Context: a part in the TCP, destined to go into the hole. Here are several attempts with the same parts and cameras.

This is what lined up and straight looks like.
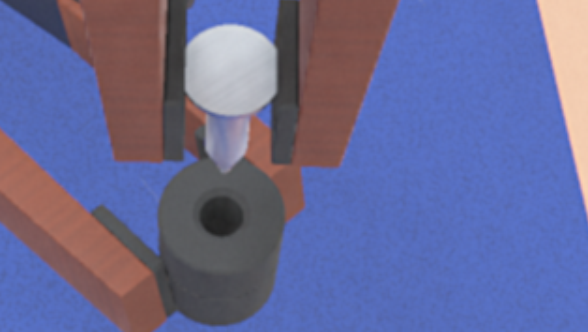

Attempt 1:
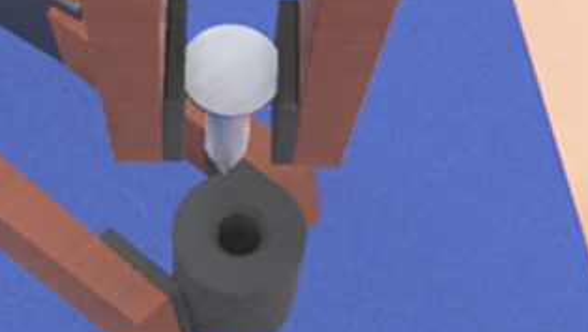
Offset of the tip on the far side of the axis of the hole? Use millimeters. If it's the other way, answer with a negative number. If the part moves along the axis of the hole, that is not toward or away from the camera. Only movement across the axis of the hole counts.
+6

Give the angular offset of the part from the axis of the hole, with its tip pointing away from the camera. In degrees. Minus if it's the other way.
0
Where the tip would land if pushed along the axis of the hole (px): (223,189)

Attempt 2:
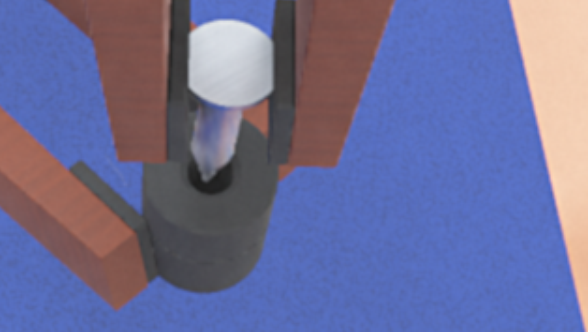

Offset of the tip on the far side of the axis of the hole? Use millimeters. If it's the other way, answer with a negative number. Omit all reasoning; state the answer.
-1

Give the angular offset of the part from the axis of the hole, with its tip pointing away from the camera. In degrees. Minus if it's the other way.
-5
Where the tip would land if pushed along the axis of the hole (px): (206,178)

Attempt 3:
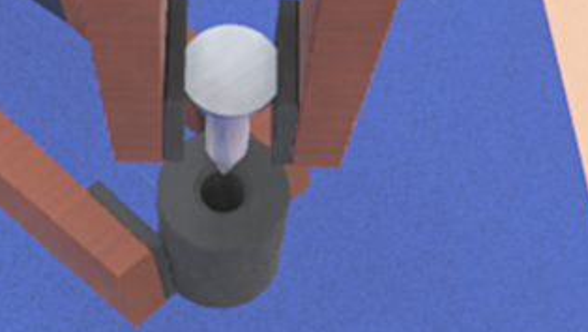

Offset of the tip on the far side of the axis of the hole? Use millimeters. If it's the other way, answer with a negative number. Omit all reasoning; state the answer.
0

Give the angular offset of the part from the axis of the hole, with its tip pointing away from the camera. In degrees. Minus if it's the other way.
0
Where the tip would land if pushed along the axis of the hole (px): (223,185)
